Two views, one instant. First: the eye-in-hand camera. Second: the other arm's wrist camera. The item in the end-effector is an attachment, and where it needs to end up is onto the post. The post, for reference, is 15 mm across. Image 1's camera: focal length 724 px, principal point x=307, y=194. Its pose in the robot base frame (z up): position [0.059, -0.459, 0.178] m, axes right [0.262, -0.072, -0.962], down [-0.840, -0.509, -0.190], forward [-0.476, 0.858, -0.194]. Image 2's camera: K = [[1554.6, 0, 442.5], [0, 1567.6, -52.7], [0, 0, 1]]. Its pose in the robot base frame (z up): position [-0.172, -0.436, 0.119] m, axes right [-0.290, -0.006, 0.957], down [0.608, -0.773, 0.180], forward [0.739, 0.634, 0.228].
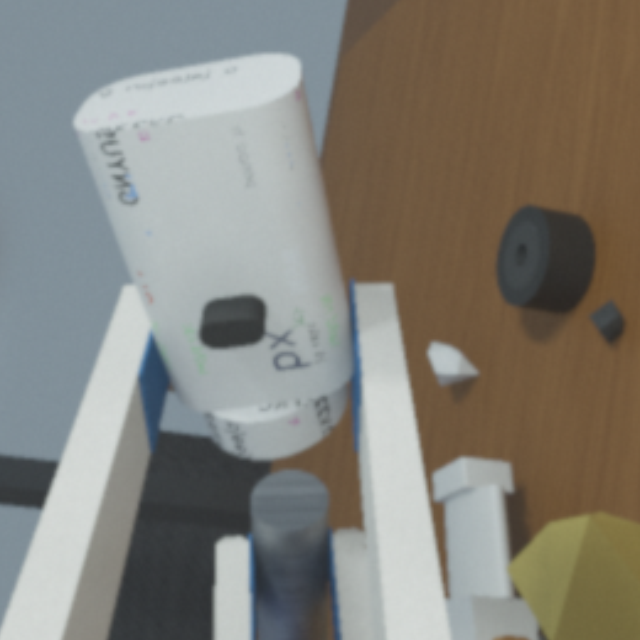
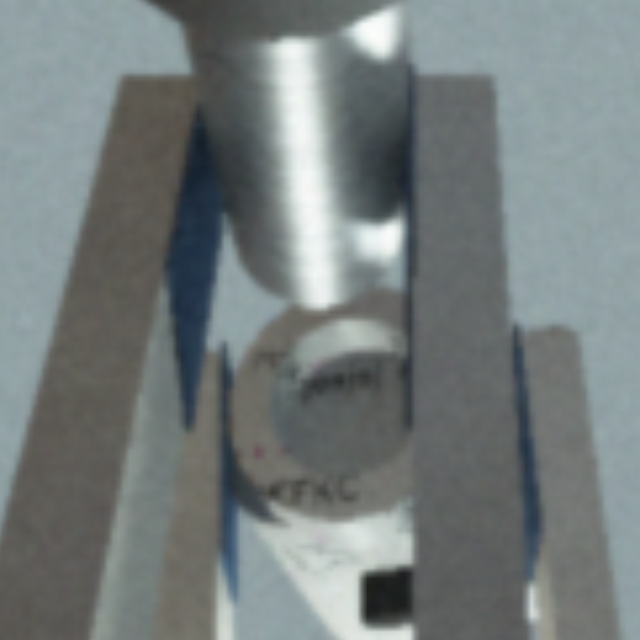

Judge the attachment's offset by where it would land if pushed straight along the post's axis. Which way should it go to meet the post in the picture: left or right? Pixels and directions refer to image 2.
Left
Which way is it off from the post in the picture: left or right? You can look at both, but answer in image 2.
Right
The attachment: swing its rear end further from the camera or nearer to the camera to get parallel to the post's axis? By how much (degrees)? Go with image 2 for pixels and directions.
8.4 deg further
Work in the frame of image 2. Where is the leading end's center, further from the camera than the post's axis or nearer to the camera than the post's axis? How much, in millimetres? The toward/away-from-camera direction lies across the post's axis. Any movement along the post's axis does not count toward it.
7.2 mm nearer
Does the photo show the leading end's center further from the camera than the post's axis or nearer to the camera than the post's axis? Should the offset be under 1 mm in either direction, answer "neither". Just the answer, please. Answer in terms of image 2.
Nearer
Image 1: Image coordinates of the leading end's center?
x=276, y=399
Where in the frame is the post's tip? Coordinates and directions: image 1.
x=289, y=498
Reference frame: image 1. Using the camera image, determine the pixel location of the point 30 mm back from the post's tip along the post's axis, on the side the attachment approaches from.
x=286, y=368
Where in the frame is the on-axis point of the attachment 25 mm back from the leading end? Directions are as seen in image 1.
x=242, y=282
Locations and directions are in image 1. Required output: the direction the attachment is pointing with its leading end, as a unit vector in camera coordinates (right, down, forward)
[0.18, 0.85, 0.50]
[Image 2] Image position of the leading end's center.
x=348, y=395
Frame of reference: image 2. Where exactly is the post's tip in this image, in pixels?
x=318, y=220
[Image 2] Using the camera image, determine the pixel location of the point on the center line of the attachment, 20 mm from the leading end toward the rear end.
x=383, y=467
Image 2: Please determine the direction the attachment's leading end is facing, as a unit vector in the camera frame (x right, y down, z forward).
[-0.15, -0.61, -0.78]
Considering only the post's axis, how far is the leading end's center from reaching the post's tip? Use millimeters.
28.9 mm
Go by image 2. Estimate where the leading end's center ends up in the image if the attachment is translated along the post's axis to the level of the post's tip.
x=339, y=300
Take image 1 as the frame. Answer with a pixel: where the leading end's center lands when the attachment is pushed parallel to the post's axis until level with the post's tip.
x=280, y=528
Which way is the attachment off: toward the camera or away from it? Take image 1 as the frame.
Toward the camera, 7.0 mm.
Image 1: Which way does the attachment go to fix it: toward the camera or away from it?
Away from the camera, 7.0 mm.
